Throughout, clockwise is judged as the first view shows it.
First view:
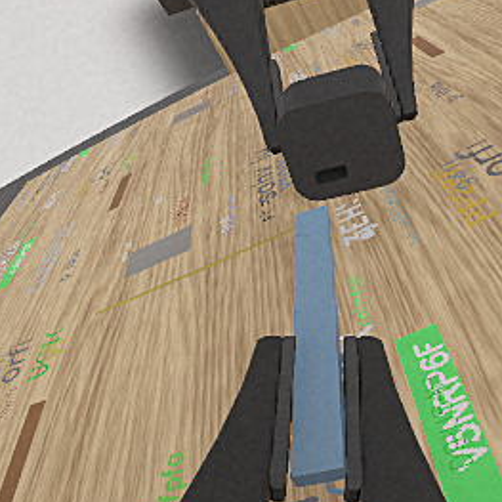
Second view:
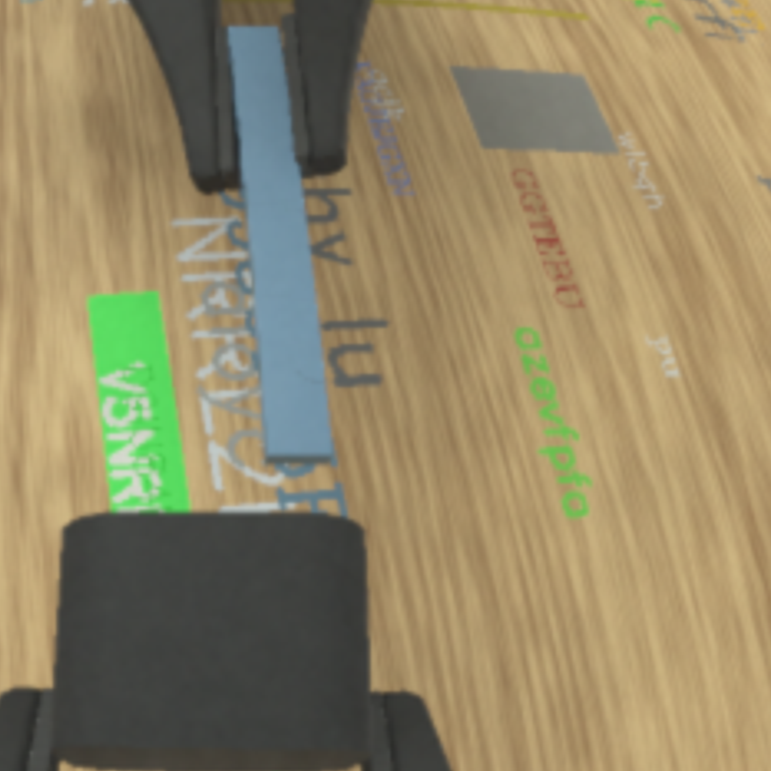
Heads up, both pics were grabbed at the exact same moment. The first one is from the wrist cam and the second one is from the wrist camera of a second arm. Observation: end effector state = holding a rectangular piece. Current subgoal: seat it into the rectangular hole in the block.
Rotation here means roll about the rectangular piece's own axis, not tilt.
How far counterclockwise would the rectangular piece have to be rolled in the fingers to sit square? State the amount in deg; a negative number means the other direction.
-19
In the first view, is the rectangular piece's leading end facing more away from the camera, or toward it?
away
